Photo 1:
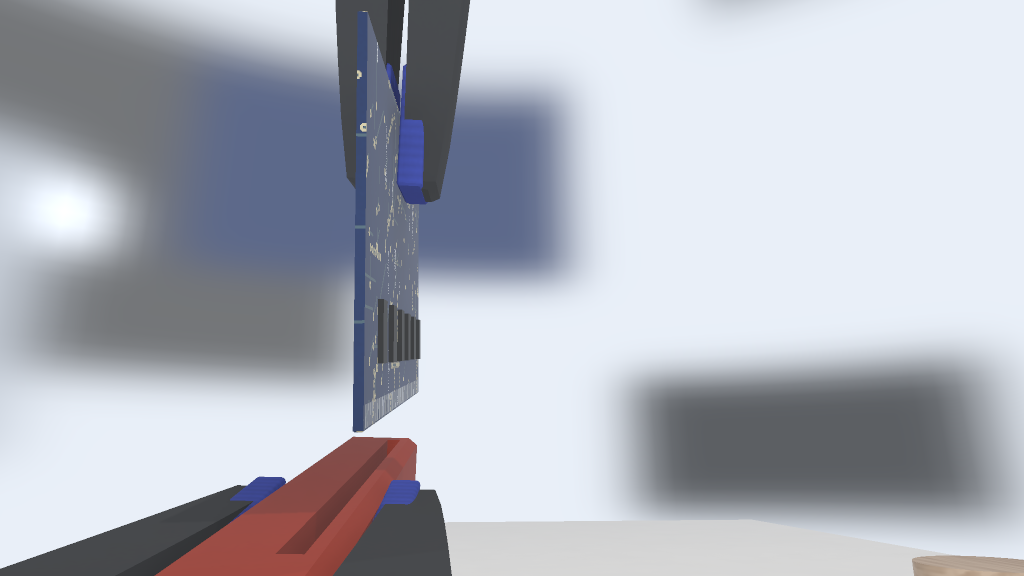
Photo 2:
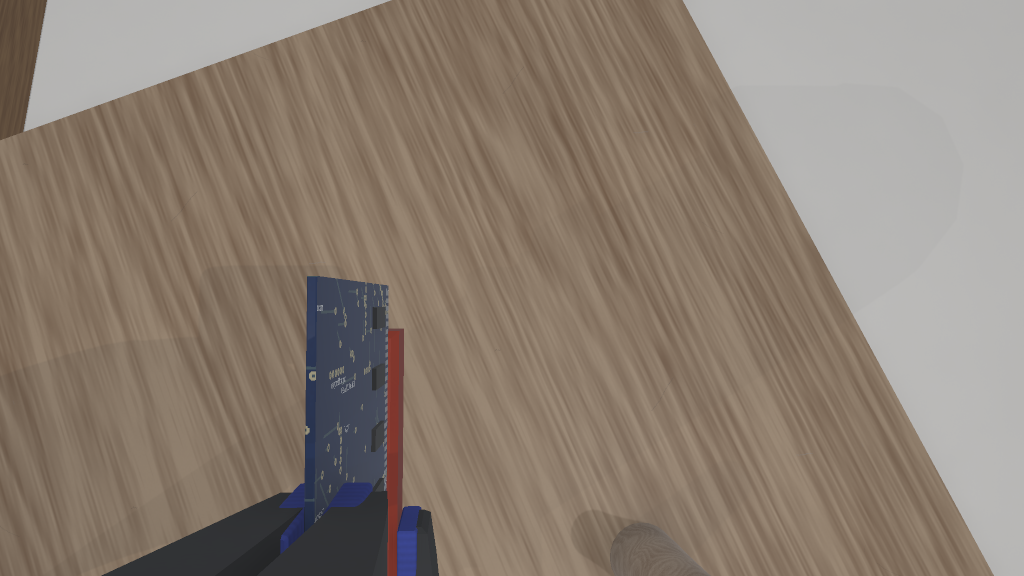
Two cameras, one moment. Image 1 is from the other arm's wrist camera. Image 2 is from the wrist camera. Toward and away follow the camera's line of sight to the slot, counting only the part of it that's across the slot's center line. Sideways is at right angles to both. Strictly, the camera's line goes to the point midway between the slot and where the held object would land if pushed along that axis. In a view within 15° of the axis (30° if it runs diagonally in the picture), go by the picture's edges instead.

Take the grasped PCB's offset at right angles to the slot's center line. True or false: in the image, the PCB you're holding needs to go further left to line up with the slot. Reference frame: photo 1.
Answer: True
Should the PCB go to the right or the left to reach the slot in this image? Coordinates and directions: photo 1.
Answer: The left
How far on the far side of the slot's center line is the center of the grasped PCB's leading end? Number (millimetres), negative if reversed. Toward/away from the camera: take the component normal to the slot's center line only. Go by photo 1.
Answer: 19.2
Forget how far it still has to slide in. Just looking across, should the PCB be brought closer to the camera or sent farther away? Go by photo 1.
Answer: closer
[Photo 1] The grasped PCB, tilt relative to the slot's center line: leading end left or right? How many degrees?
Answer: Right, 3 degrees
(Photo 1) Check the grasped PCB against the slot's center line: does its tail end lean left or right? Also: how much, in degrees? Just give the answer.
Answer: Left, 3 degrees
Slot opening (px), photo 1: (362, 474)
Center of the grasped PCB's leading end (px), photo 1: (396, 406)
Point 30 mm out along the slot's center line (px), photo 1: (371, 317)
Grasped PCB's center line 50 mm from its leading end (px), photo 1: (397, 186)
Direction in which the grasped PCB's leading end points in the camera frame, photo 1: [0.01, 1.00, -0.10]
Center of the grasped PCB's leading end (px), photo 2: (383, 465)
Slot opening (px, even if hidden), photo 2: (376, 526)
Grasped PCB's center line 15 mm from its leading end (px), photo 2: (372, 481)
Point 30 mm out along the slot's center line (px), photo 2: (357, 572)
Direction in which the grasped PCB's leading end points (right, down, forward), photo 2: [-0.02, 0.02, 1.00]
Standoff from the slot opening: 11.3 mm
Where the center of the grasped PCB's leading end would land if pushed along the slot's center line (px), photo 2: (389, 454)
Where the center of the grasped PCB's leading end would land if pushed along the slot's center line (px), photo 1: (393, 457)
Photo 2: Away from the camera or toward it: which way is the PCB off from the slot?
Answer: toward
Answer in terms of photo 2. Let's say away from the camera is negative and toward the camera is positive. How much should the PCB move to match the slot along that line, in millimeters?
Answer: -19.5 mm
